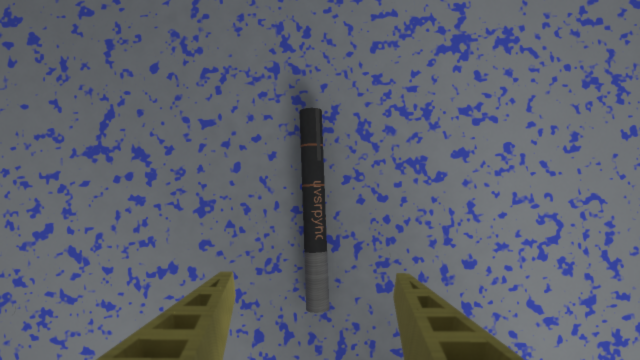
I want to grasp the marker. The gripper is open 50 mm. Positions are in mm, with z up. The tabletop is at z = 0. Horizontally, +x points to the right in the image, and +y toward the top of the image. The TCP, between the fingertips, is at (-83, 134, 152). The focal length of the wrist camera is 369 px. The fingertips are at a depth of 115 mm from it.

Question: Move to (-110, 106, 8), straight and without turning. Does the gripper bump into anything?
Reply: Yes.
